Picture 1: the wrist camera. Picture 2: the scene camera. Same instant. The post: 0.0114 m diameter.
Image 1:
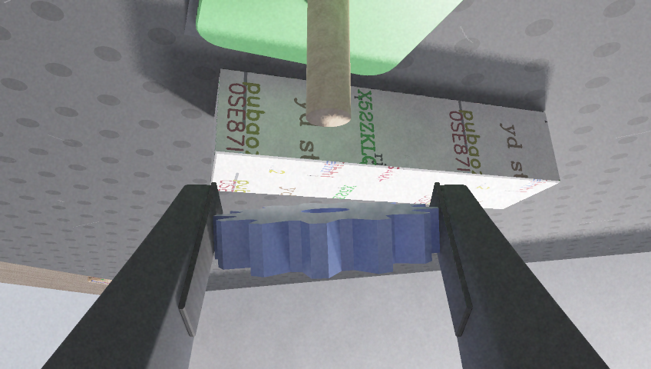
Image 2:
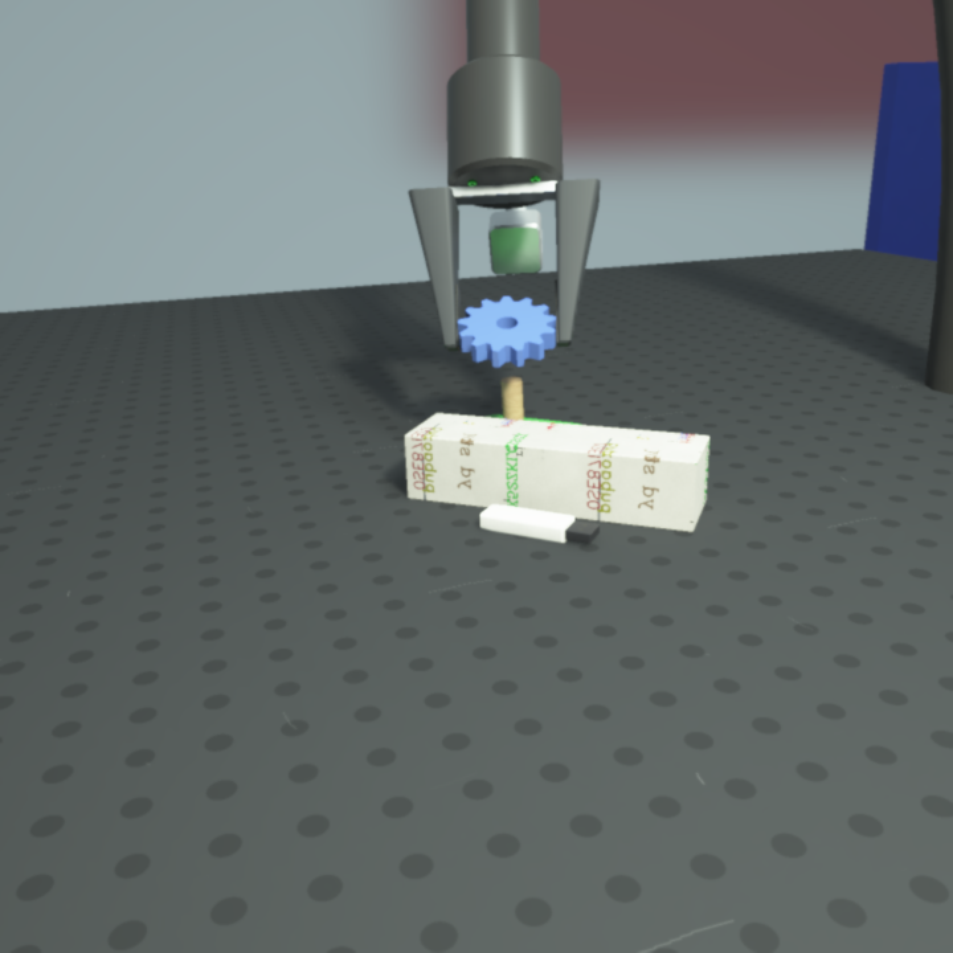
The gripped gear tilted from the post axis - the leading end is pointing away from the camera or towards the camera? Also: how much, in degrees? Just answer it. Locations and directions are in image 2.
away, 18°

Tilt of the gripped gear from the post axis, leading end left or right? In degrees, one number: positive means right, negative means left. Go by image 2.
-1

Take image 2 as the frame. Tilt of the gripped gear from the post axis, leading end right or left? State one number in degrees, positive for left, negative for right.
1

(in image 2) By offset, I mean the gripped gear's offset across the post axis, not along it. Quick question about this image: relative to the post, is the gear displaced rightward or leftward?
It's displaced leftward.

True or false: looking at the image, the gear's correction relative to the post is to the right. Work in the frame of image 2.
True
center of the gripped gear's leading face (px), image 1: (325, 210)
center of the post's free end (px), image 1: (328, 118)
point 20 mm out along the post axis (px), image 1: (328, 194)
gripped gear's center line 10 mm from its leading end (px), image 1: (326, 251)
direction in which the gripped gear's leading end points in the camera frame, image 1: [-0.04, -1.00, -0.03]
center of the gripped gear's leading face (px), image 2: (507, 338)
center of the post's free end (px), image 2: (511, 380)
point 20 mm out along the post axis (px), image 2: (509, 344)
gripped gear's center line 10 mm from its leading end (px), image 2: (507, 323)
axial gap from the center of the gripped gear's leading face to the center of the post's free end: 23.6 mm
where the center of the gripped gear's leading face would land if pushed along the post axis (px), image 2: (509, 380)
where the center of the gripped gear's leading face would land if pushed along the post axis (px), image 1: (325, 119)

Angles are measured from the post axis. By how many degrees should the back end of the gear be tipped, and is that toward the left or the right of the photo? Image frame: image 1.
2°, toward the left.

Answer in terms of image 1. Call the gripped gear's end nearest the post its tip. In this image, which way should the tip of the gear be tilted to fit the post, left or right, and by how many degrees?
Right, 2 degrees

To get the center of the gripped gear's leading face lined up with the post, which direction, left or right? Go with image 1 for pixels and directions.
right

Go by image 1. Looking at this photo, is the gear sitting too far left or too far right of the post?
It's sitting too far left.
